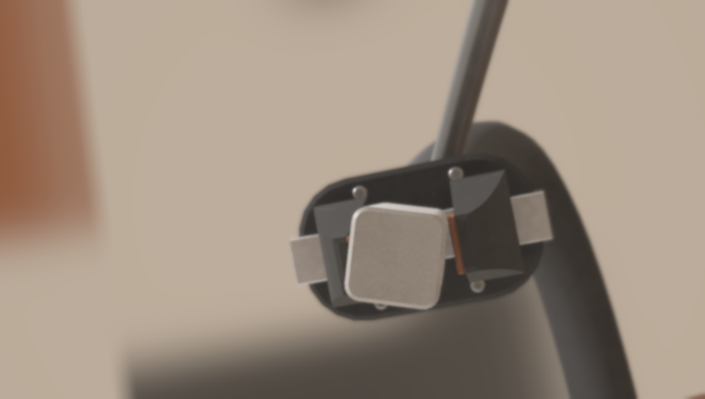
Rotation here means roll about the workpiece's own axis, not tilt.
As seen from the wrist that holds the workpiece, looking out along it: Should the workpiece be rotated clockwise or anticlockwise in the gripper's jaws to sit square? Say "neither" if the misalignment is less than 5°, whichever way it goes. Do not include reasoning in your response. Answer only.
Clockwise
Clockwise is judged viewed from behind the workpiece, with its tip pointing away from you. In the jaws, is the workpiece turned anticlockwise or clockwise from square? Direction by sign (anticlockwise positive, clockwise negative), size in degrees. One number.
18
